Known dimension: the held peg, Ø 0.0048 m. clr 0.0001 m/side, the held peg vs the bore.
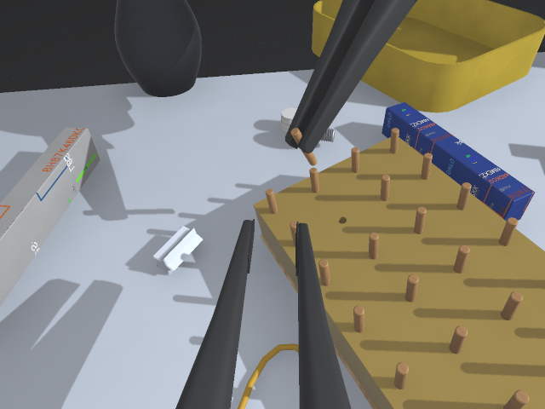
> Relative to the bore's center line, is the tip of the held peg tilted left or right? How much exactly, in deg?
right, 13 deg
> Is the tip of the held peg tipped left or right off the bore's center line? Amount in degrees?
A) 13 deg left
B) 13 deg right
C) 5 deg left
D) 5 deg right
B
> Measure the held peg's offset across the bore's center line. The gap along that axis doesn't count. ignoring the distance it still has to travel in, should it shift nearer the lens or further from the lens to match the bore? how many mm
nearer the lens, 29.3 mm
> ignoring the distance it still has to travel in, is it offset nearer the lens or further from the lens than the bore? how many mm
further from the lens, 29.3 mm
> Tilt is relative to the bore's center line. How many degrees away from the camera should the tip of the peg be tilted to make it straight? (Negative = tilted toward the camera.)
-15°
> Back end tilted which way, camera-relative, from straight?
Toward the camera.
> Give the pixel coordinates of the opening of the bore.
[342, 220]
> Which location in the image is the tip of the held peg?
[313, 162]
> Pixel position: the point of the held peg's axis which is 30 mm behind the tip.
[297, 135]
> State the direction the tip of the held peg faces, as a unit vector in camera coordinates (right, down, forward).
[0.38, 0.41, 0.83]
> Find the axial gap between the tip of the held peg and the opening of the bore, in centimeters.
2.07 cm
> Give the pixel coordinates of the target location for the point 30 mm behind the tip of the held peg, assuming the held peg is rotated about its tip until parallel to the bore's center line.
[308, 122]
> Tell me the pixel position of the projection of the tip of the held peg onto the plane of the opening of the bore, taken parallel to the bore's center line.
[316, 186]
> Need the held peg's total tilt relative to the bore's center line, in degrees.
20 deg
